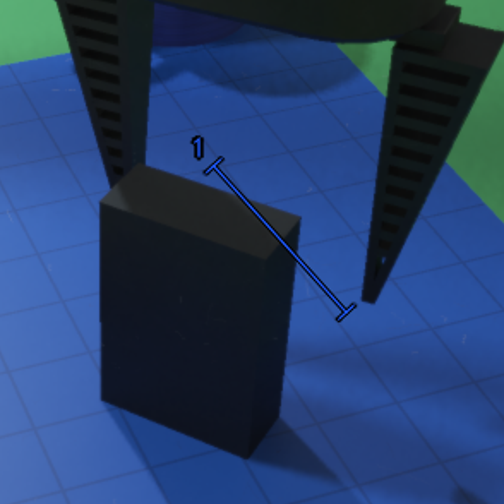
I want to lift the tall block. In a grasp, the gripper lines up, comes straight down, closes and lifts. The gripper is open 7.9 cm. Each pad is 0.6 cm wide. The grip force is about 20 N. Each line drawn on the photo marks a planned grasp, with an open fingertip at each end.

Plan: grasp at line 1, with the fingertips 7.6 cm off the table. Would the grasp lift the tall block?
No.
